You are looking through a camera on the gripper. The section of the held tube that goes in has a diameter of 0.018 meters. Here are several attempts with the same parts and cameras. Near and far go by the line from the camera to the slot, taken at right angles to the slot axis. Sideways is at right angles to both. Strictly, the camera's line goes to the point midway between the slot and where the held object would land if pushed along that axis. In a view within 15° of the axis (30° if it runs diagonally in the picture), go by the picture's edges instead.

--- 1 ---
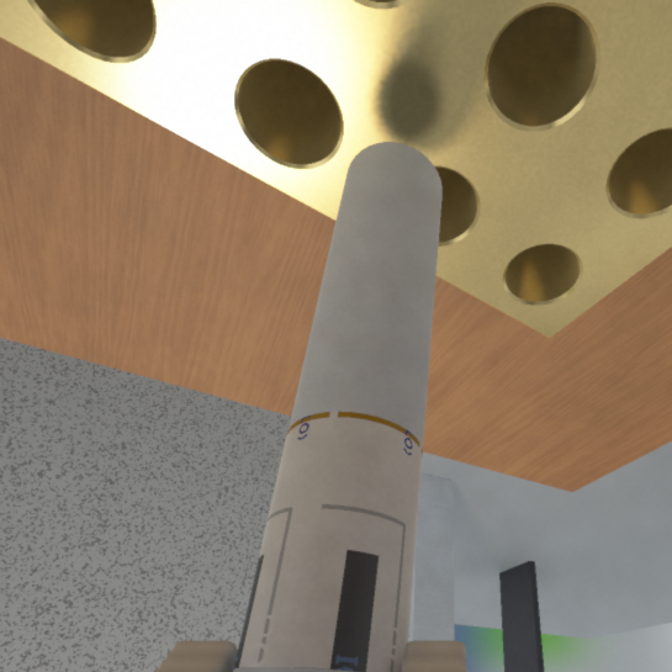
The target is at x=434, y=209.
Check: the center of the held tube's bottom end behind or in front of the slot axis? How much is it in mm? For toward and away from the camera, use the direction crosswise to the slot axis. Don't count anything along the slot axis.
14.3 mm in front
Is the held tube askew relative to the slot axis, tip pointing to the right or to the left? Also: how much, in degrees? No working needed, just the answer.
3° right
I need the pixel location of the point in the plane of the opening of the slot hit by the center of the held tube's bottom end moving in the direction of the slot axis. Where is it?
x=398, y=143
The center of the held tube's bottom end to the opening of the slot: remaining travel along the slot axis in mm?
13.9 mm

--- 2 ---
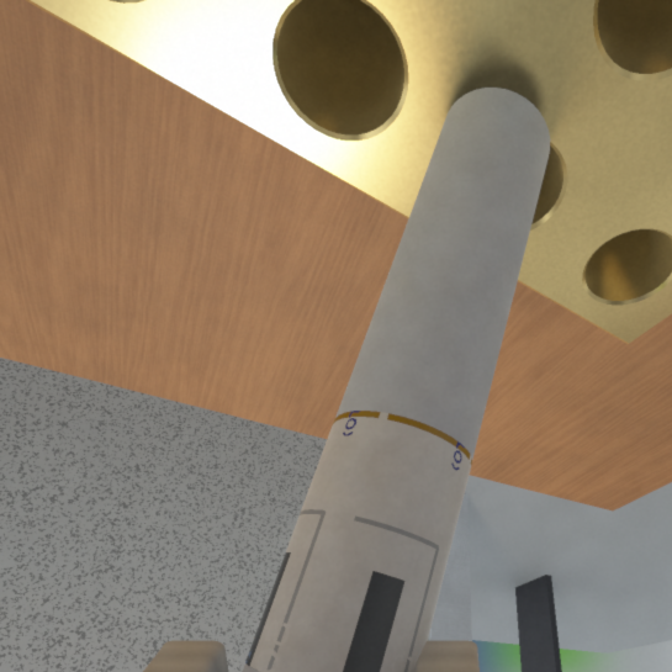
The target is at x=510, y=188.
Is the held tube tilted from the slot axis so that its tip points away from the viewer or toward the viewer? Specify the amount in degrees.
6° toward
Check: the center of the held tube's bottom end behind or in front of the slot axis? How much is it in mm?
10.9 mm in front
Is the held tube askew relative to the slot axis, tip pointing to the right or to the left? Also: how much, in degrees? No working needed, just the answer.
16° right
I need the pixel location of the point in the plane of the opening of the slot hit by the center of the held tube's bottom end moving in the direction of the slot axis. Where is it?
x=496, y=130
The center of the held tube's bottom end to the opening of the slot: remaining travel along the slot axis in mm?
2.5 mm

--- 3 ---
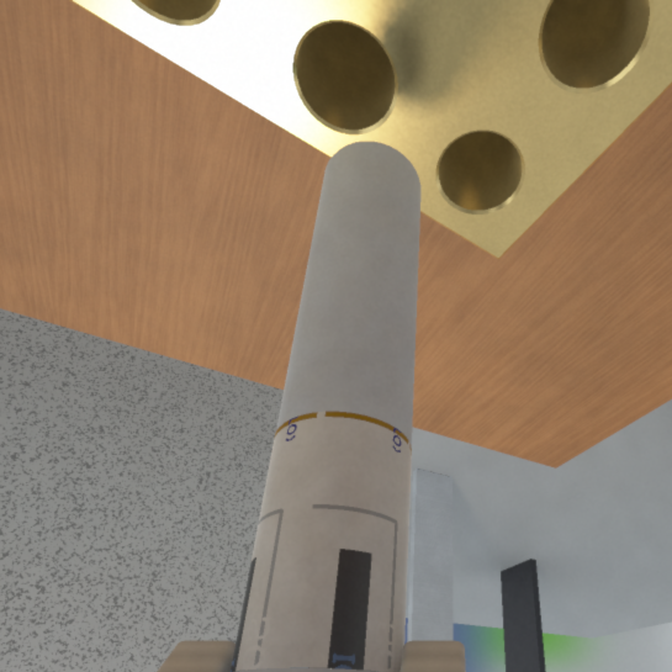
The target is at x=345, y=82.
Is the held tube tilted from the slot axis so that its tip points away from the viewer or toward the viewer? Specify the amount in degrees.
0°
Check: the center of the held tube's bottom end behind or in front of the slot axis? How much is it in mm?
4.7 mm behind
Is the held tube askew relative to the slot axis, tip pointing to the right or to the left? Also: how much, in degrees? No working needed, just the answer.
0°
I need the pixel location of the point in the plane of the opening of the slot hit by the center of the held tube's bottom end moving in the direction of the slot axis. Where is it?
x=380, y=117
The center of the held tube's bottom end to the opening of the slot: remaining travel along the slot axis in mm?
22.7 mm

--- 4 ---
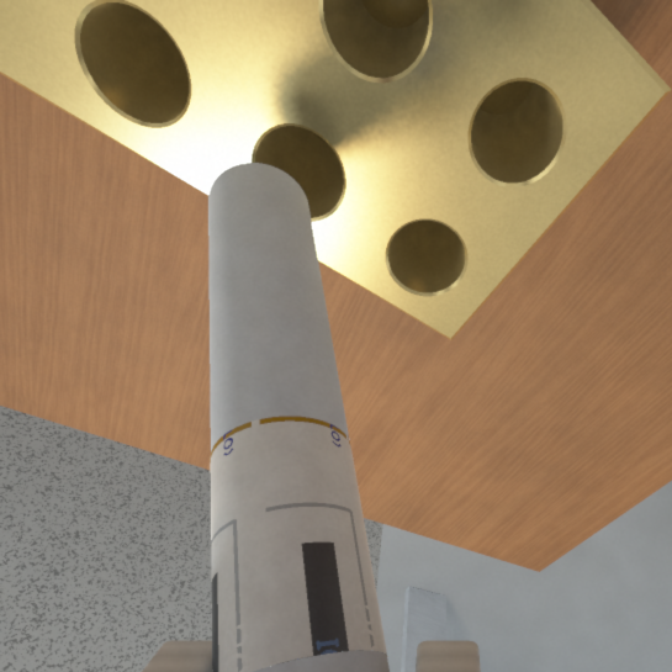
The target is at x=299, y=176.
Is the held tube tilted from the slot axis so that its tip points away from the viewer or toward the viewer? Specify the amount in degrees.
0°
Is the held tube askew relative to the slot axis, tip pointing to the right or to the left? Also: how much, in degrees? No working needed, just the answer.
18° left
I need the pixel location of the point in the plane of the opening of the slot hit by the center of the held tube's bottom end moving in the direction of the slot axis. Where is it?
x=283, y=165
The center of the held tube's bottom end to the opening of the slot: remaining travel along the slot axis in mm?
21.1 mm

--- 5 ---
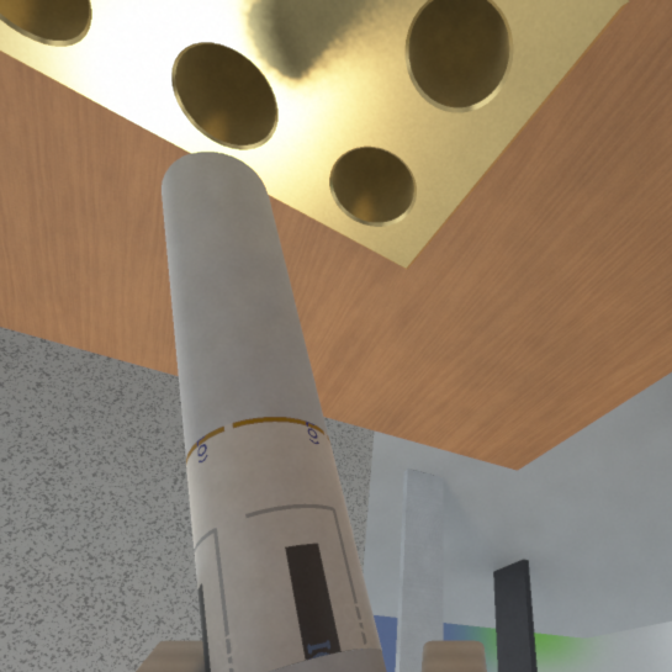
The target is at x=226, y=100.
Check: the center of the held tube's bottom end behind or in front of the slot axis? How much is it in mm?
0.3 mm behind
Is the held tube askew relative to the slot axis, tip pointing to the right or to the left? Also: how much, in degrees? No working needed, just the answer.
15° left
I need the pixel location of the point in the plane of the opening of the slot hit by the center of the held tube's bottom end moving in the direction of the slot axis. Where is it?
x=245, y=114
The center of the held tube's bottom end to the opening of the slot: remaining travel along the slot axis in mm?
27.1 mm

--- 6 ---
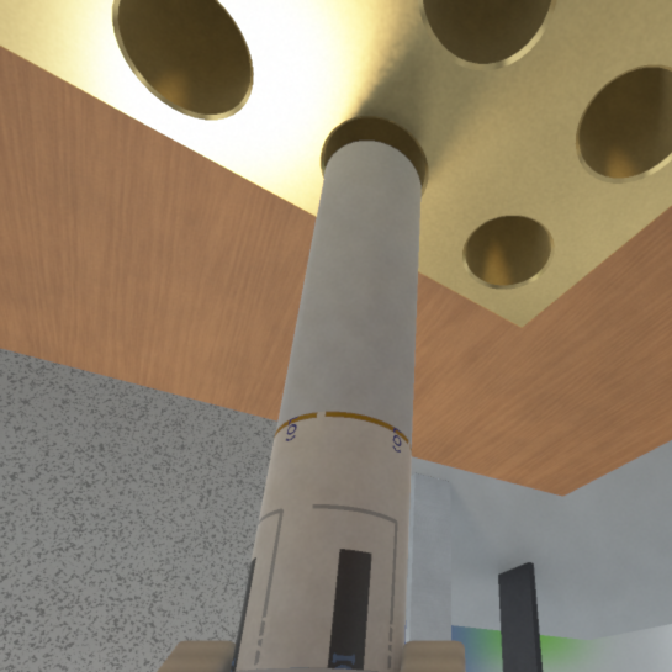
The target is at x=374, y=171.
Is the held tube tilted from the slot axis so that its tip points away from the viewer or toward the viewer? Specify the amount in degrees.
0°
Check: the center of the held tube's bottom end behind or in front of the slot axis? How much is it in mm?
0.0 mm
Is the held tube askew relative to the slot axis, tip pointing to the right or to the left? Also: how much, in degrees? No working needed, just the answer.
0°
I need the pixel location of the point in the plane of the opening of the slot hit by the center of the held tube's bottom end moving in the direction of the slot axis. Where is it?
x=374, y=171
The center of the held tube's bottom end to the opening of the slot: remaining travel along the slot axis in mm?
4.3 mm

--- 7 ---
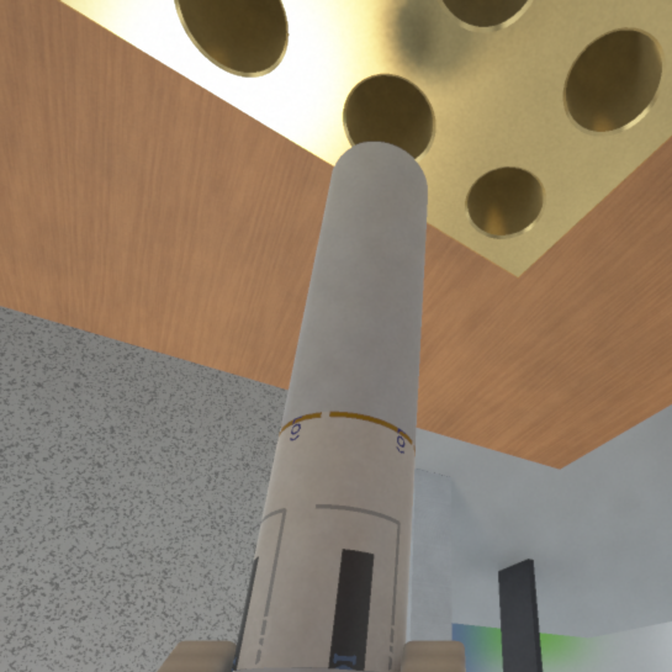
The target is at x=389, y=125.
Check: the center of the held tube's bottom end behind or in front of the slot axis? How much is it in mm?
4.1 mm in front
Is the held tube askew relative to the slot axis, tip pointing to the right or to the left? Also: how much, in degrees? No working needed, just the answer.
1° right
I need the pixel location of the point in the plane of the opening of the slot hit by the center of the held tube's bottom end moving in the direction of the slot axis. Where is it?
x=388, y=105
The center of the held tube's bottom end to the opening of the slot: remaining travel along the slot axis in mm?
27.6 mm

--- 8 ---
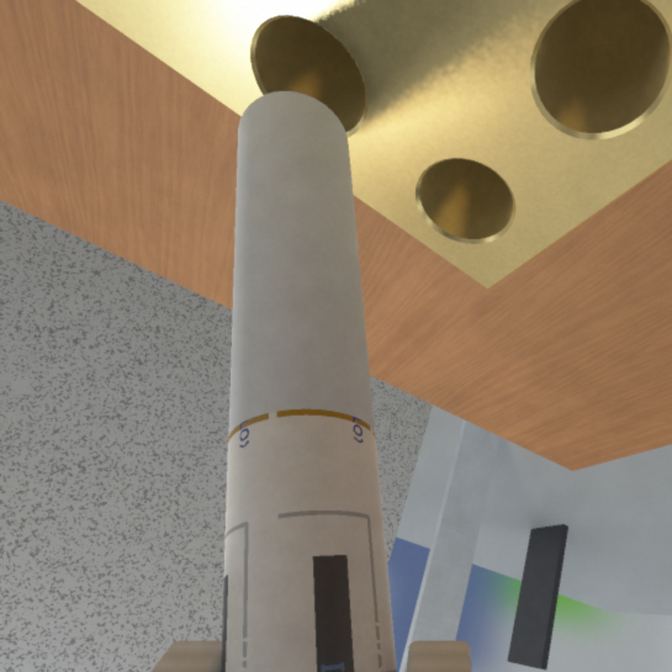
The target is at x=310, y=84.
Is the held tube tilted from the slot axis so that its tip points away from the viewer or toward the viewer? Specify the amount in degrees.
13° away
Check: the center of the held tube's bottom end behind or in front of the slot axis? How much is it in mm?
2.9 mm behind
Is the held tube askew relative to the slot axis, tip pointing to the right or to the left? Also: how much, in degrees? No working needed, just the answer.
17° left
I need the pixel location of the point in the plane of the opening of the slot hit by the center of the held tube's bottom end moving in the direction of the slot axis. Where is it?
x=313, y=104
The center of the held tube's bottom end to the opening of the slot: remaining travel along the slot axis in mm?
9.7 mm
